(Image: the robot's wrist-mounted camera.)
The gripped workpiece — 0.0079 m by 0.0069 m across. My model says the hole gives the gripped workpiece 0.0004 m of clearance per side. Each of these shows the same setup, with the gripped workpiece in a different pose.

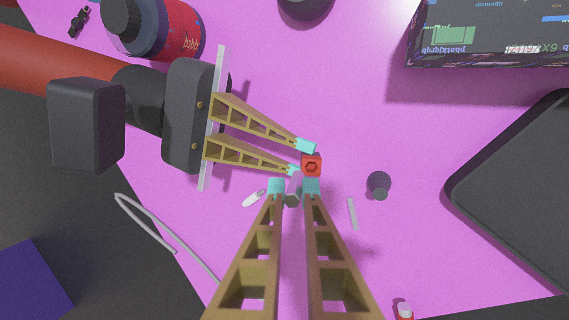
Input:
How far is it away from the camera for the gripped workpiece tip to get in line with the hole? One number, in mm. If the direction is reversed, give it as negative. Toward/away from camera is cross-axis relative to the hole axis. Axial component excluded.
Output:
5
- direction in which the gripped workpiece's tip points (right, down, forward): [0.14, -0.28, 0.95]

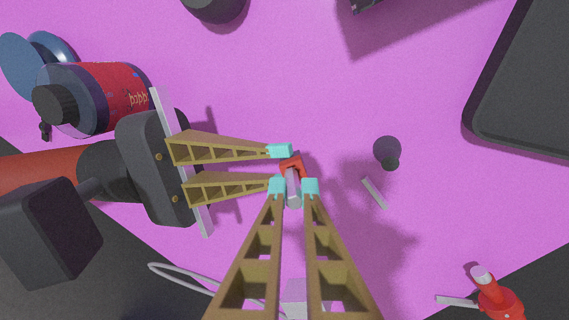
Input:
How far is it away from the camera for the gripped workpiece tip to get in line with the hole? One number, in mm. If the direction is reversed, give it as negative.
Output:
0
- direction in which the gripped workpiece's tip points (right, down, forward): [-0.02, -0.34, 0.94]

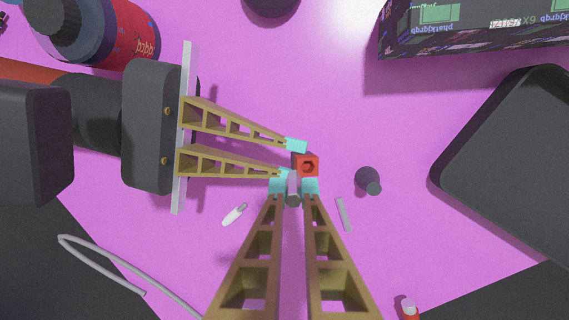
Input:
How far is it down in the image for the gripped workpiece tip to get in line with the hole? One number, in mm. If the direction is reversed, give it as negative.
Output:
-3
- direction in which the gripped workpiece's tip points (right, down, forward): [0.04, -0.28, 0.96]

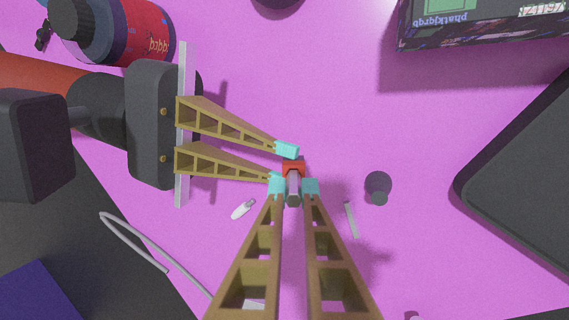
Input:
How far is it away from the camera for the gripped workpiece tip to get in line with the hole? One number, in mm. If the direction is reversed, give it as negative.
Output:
0
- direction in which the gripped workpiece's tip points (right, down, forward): [0.04, -0.28, 0.96]

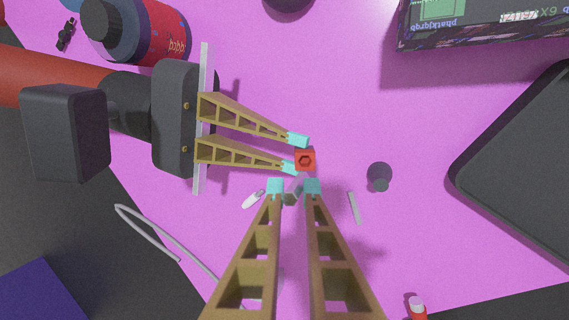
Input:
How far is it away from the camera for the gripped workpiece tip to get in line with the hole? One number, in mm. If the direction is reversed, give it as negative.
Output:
-3
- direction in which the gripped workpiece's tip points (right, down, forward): [0.25, -0.23, 0.94]

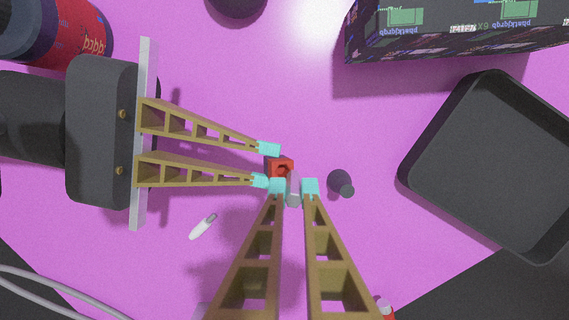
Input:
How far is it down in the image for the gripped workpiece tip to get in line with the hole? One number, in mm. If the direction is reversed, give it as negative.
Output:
-2
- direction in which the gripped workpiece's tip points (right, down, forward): [0.04, -0.28, 0.96]

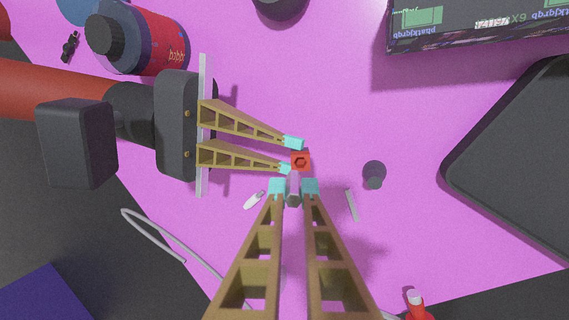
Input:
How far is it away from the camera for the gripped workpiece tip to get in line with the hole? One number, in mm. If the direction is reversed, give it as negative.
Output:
1
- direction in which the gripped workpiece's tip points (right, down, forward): [0.04, -0.28, 0.96]

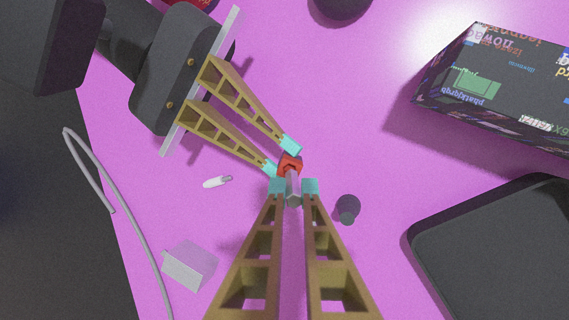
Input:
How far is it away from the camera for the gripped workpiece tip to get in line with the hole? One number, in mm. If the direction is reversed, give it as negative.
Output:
1
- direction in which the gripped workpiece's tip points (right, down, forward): [0.00, -0.29, 0.96]
